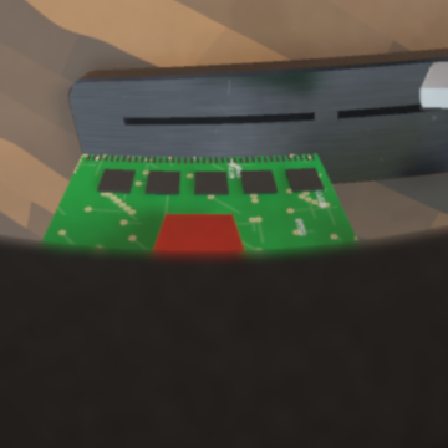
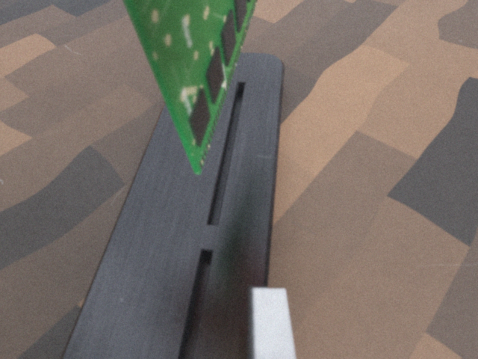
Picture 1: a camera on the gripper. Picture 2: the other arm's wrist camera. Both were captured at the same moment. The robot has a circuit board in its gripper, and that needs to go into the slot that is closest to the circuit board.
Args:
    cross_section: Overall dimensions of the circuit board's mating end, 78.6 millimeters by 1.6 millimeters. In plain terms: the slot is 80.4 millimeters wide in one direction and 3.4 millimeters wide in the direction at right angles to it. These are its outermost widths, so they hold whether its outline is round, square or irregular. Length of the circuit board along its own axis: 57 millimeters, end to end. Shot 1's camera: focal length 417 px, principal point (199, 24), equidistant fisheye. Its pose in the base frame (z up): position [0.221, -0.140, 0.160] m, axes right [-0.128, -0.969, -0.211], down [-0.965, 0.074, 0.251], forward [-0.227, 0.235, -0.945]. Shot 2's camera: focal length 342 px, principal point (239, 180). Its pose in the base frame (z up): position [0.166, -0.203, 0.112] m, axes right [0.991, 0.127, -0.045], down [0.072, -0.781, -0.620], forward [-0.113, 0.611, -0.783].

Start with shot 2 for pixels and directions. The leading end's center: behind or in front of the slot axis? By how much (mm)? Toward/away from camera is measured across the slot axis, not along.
in front, 2.6 mm
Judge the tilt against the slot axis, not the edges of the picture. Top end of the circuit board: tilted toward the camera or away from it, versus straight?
Toward
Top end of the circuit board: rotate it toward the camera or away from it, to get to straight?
Away
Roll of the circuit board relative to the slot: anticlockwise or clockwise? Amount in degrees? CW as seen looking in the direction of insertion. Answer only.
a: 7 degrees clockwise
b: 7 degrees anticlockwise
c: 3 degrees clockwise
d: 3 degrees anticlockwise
a
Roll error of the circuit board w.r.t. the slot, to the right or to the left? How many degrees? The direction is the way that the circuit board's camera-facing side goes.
left, 7 degrees
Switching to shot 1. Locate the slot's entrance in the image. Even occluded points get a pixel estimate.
(214, 121)
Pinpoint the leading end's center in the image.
(199, 159)
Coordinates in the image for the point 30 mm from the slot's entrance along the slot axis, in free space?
(198, 160)
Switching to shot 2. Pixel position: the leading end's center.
(232, 70)
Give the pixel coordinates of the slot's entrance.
(229, 140)
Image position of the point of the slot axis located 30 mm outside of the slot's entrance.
(223, 78)
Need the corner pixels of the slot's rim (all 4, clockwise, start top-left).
(237, 81), (244, 81), (217, 224), (207, 223)
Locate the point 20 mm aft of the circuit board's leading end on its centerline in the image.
(225, 17)
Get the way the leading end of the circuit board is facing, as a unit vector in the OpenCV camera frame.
[0.08, 0.44, 0.89]
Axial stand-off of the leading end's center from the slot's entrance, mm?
34.6 mm
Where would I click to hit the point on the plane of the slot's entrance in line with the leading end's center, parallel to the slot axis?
(237, 144)
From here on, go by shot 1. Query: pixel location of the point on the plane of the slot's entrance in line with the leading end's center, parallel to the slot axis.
(217, 112)
